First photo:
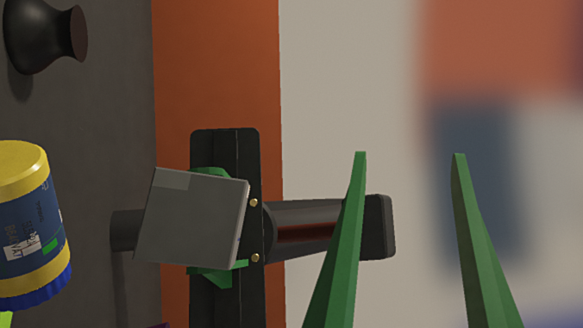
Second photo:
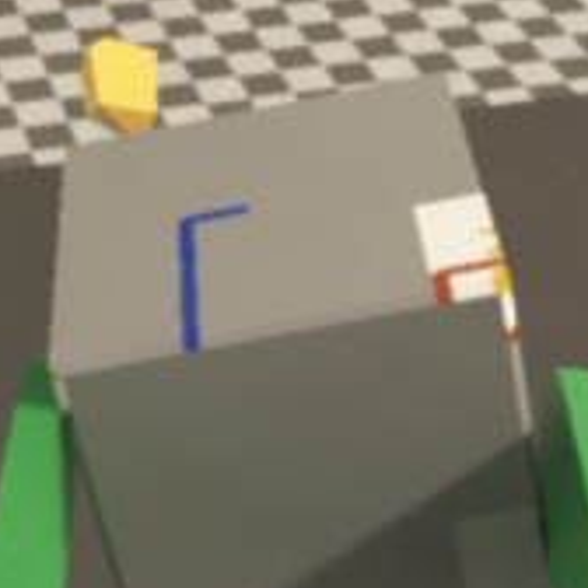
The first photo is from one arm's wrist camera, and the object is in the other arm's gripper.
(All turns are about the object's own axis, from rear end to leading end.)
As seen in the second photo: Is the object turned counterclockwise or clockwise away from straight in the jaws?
Counterclockwise
